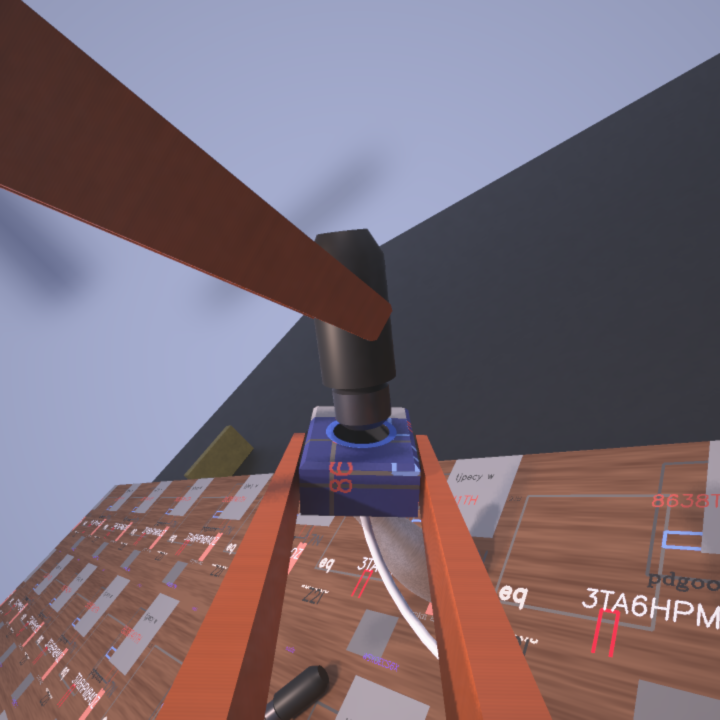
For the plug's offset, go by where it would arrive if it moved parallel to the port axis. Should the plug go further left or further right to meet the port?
left
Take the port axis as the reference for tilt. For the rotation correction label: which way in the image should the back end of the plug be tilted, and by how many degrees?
Right, 7°
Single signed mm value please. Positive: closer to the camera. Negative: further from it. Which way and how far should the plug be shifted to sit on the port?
-2.5
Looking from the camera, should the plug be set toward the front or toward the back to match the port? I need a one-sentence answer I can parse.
It should be set toward the back.
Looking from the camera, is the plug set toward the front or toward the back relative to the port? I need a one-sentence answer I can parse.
It is set toward the front.
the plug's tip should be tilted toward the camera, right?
no
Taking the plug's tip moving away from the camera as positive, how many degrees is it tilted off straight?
-5°
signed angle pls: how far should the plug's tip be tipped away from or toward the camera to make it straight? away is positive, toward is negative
+5°
